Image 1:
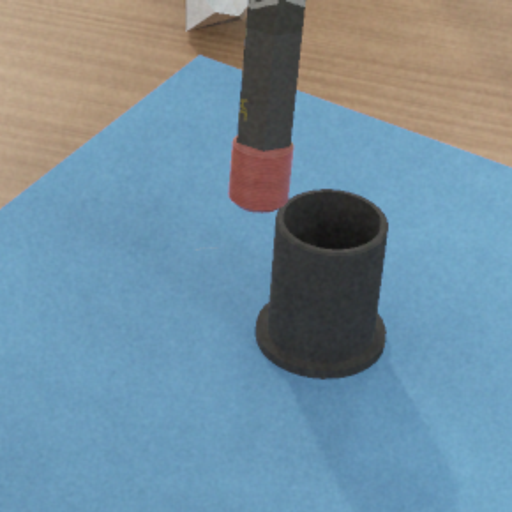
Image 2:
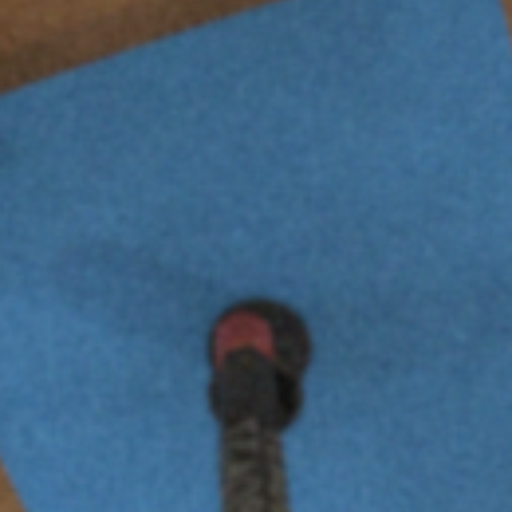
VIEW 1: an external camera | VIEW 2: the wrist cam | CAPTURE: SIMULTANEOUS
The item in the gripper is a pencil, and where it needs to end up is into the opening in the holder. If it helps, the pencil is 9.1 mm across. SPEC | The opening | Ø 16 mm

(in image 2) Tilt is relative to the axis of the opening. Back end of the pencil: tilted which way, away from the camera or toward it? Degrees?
Away from the camera, 6°
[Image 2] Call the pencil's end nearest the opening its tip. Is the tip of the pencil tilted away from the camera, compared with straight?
No
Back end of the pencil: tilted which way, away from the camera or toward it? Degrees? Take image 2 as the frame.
Away from the camera, 6°
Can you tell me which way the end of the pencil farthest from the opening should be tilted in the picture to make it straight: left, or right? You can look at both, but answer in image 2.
Left
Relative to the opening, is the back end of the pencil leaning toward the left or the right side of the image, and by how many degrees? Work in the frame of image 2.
Toward the right side, 5 degrees
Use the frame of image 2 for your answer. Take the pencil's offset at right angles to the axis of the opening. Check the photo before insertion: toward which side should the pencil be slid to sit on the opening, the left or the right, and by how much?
The right, 3.3 mm
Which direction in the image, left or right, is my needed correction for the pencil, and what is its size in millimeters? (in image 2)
Right, 3.3 mm
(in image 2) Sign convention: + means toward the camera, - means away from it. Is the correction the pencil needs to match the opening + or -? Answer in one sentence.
The correction is -.
